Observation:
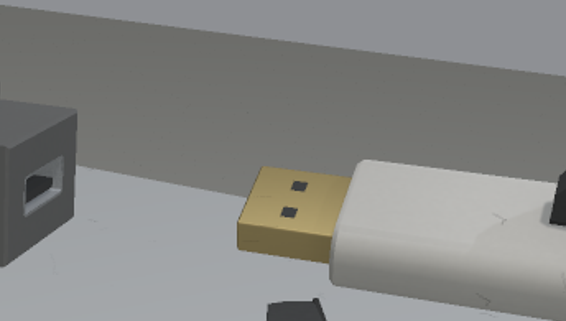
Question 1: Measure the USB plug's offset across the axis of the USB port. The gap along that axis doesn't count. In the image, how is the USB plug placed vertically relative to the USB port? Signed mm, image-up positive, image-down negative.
+1 mm
